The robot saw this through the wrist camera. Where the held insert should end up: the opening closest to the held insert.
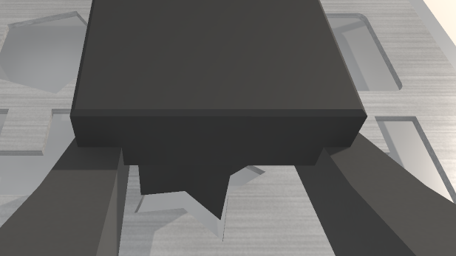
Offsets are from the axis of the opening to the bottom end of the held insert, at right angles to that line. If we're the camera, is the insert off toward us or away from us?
toward us
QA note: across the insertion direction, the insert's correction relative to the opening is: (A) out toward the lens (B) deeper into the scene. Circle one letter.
B
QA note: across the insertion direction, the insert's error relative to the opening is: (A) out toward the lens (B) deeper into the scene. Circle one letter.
A
